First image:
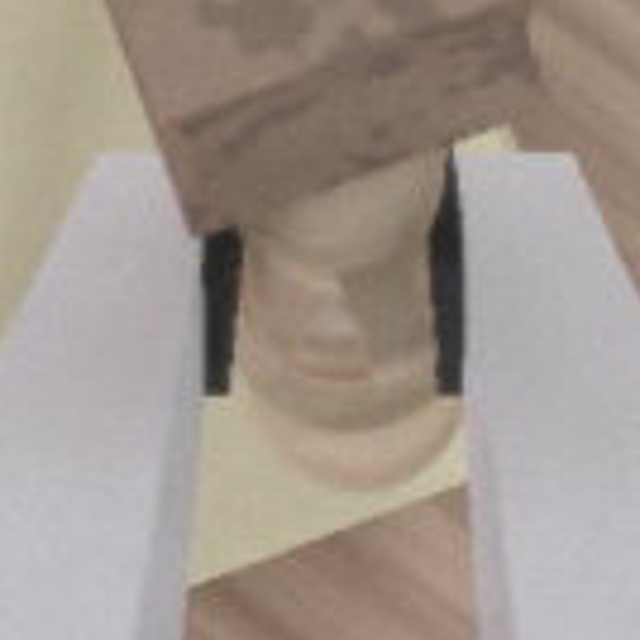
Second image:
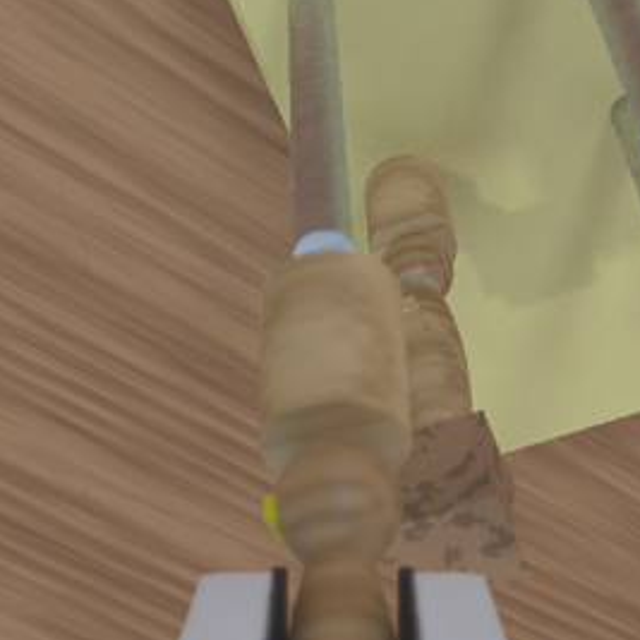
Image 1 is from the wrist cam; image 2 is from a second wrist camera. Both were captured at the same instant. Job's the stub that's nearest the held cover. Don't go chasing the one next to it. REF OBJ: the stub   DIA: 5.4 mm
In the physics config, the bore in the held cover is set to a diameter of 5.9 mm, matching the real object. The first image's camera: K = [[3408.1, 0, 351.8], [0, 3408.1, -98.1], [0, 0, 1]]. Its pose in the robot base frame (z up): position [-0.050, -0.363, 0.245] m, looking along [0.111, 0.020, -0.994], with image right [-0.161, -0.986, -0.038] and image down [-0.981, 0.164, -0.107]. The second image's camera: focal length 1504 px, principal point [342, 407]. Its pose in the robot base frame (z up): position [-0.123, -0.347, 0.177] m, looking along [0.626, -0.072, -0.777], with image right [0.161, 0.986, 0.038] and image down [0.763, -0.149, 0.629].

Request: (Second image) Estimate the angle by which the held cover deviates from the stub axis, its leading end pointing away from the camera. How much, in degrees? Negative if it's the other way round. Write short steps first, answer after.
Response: If it were straight, the held cover would be seen about 35° from end-on
It's seen about 49° from end-on
Its rear end leans 49 - 35 = 14° farther from the camera, so its leading end points closer to the camera
Answer: -14
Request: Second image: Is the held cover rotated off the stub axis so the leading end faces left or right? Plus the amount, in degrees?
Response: Right, 1°
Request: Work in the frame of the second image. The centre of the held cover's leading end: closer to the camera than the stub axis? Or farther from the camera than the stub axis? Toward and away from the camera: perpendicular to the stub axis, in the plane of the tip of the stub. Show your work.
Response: Leading end at [331, 294], stub at [324, 256]
Gap along the axis ≈ 11.2 mm
Pushed straight on, it lands at [327, 221]
Its miss has a component of 35.6 px closer to the camera
Scale that way ≈ 9.74 px/mm
Offset = 35.6 / 9.74 = 3.7 mm
Answer: Closer
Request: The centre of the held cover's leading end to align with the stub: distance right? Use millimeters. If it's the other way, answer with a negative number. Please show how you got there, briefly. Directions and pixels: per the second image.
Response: Leading end at [331, 294], stub at [324, 256]
Gap along the axis ≈ 11.2 mm
Pushed straight on, it lands at [327, 221]
Its miss has a component of 4.7 px right
Scale that way ≈ 11.49 px/mm
Offset = 4.7 / 11.49 = 0.4 mm
Answer: -0.4
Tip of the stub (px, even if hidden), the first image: [369, 301]
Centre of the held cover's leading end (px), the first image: [356, 378]
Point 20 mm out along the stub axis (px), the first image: [355, 305]
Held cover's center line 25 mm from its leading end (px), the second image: [339, 562]
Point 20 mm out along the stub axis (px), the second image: [331, 399]
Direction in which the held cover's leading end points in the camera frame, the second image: [-0.03, -0.80, 0.60]
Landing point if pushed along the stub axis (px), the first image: [364, 371]
